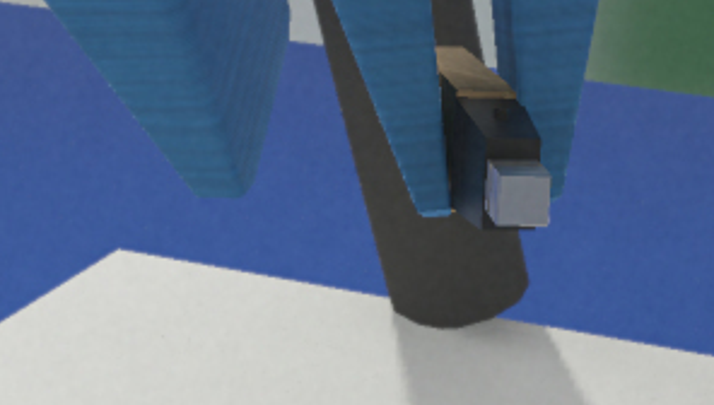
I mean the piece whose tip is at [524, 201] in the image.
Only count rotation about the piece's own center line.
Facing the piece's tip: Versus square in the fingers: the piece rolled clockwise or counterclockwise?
Clockwise
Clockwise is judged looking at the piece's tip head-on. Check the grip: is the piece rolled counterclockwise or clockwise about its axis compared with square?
Clockwise
